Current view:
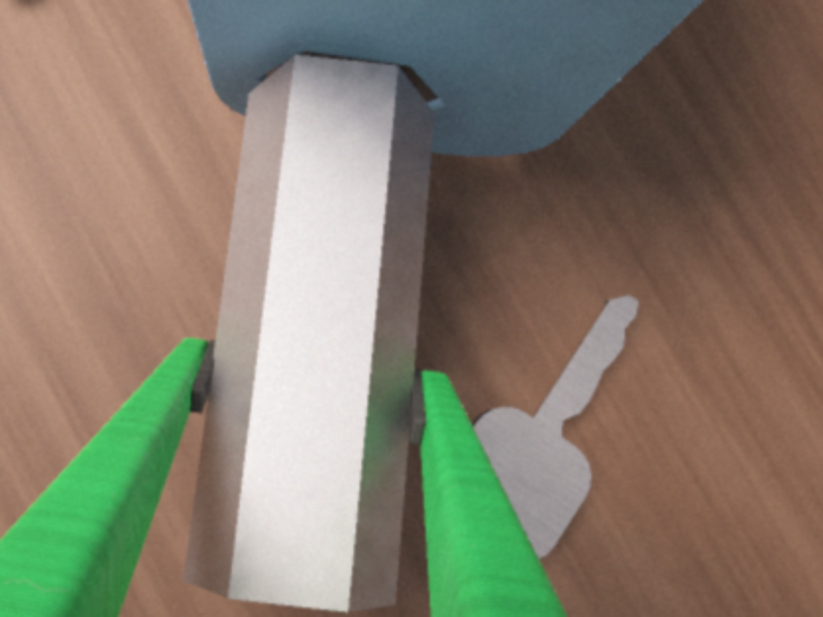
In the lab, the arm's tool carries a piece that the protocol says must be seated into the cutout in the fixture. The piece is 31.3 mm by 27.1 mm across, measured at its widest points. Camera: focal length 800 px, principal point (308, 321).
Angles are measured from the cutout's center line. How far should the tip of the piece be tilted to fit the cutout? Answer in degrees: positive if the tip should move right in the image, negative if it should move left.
+2°
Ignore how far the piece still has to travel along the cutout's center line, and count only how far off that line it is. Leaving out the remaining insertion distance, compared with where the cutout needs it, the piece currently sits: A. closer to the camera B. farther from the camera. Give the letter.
A
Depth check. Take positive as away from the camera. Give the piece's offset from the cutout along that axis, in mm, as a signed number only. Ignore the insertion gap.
-3.0
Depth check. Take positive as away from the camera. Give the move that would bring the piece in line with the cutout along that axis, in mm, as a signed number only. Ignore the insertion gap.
+3.0
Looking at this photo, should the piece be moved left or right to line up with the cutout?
It should be moved right.
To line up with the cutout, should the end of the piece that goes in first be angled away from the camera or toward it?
toward
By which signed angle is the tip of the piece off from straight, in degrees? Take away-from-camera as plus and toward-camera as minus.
+8°
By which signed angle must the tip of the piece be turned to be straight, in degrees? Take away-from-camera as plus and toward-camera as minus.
-8°
